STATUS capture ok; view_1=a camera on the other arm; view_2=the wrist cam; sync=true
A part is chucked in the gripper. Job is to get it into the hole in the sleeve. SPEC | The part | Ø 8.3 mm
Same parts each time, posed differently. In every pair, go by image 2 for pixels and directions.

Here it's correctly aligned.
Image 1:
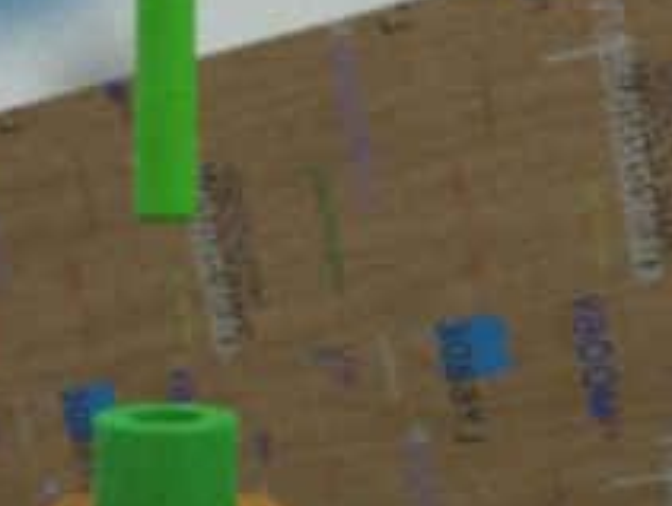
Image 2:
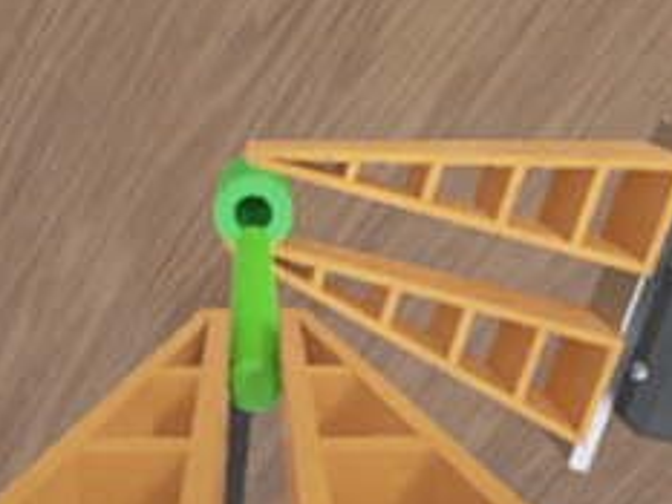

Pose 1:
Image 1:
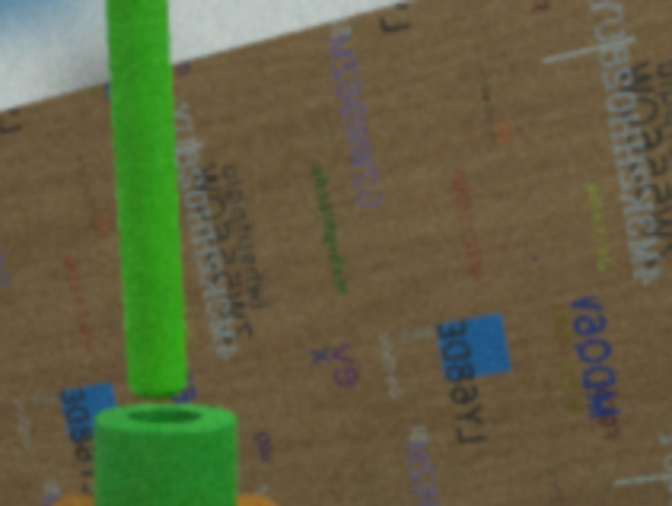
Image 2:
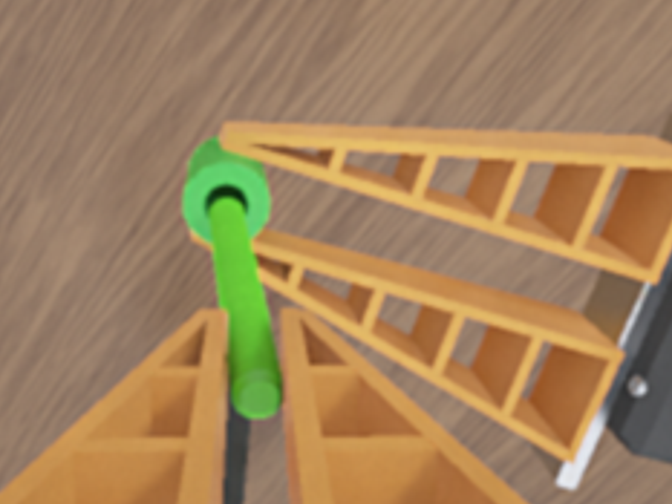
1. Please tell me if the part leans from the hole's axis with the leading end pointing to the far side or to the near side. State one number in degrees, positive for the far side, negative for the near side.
-4.3
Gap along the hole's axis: 3 mm
